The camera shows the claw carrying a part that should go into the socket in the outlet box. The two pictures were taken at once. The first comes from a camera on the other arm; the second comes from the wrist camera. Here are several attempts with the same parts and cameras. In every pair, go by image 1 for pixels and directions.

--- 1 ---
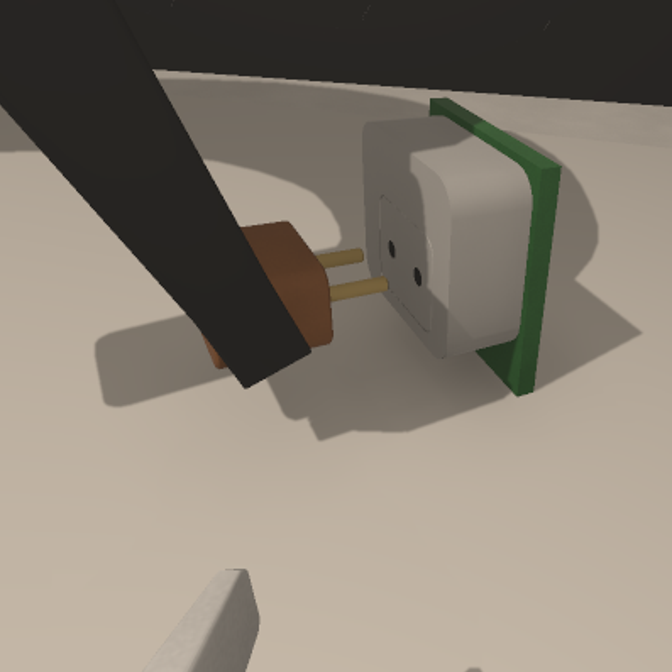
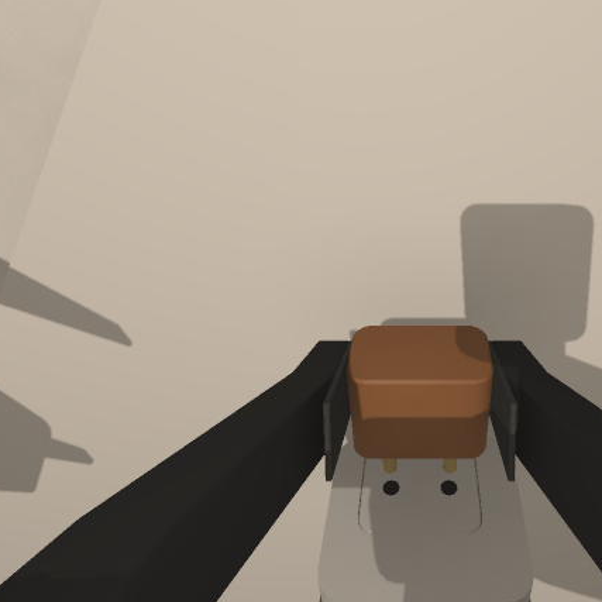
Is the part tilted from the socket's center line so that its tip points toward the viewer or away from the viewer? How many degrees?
0°
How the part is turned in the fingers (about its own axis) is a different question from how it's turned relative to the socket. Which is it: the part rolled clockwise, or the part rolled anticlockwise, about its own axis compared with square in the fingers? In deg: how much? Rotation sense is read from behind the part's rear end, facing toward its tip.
0°
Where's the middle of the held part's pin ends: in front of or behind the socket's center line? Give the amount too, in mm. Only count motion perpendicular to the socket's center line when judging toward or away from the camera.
0 mm
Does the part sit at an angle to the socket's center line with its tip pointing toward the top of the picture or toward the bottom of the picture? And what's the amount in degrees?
0°
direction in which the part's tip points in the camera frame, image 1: [0.85, -0.23, 0.47]

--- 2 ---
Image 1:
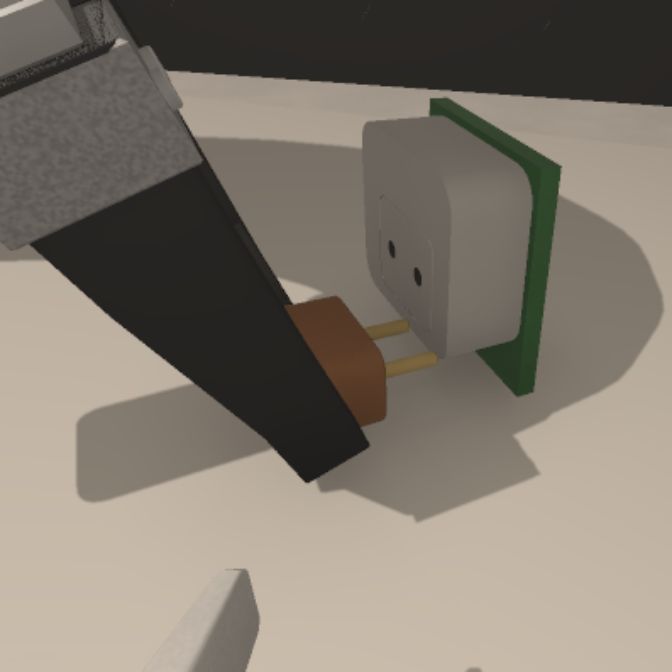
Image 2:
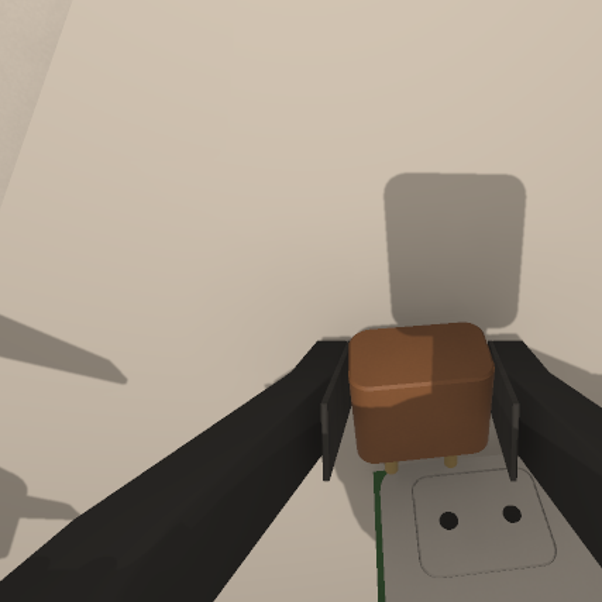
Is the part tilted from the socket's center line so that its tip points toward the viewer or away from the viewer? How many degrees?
away, 1°
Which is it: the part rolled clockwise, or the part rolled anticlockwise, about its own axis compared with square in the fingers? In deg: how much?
anticlockwise, 6°
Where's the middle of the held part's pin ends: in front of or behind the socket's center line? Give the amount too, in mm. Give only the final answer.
in front, 3 mm
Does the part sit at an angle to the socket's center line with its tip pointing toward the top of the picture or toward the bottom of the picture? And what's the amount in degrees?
0°
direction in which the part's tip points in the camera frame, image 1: [0.84, -0.23, 0.48]

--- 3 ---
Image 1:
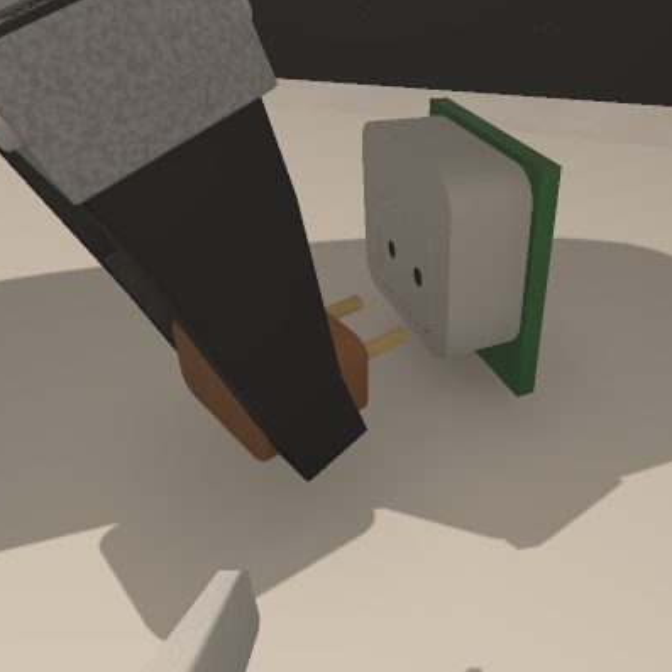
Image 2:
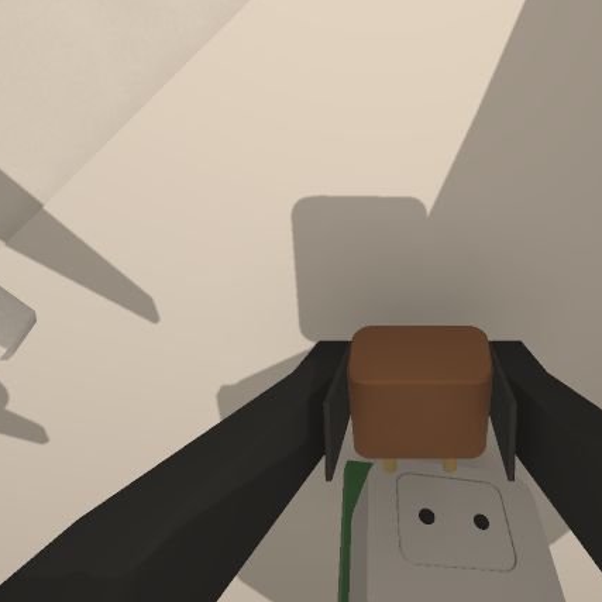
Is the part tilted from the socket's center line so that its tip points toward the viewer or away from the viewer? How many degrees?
away, 14°
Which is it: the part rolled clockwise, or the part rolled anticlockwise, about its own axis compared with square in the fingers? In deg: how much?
0°
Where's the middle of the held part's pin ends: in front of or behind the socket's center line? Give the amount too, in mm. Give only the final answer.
in front, 10 mm
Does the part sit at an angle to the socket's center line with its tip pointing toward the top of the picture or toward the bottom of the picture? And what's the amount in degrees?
up, 10°
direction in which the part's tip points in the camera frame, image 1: [0.67, -0.38, 0.64]

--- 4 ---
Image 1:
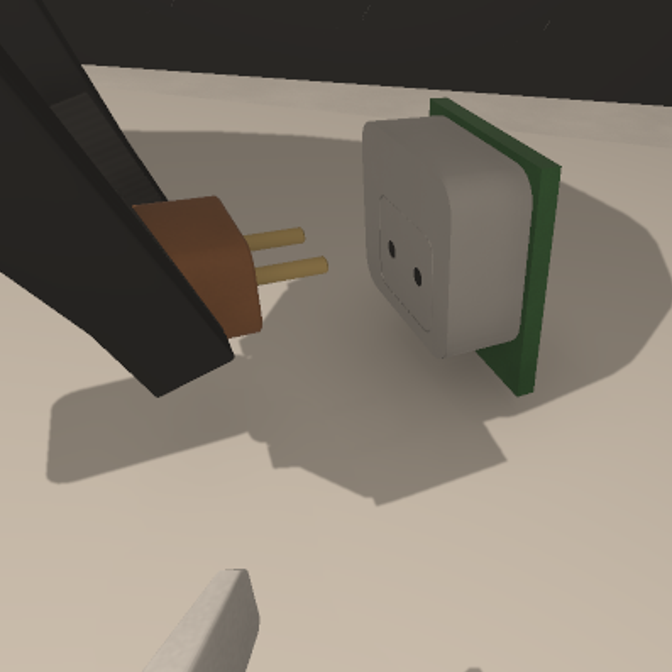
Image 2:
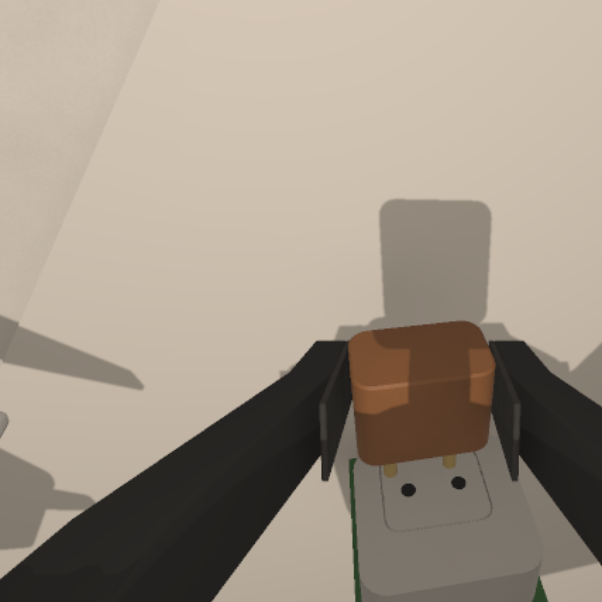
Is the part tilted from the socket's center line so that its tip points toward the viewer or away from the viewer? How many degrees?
0°
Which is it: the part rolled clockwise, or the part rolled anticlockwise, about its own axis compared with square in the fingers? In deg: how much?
anticlockwise, 10°
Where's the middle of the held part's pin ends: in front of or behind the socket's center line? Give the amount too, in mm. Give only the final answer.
in front, 13 mm
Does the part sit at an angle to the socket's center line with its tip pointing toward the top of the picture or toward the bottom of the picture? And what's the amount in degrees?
0°
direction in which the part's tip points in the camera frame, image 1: [0.85, -0.23, 0.48]

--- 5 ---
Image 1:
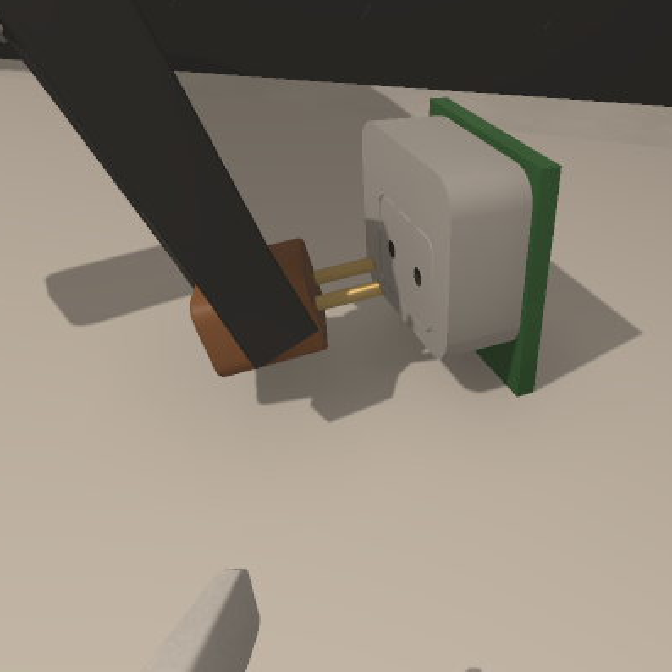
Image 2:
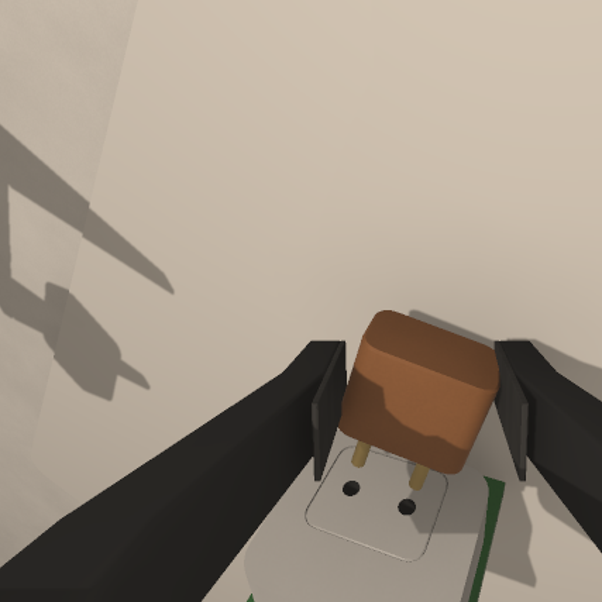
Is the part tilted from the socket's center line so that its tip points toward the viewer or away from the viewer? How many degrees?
toward, 19°
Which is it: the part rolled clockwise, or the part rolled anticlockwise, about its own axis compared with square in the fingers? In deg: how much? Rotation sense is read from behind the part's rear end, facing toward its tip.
clockwise, 11°
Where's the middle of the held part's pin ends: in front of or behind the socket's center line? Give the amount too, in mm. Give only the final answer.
behind, 3 mm
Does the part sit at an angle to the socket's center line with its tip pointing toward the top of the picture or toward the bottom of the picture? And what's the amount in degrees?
up, 4°
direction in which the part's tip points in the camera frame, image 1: [0.95, -0.27, 0.16]
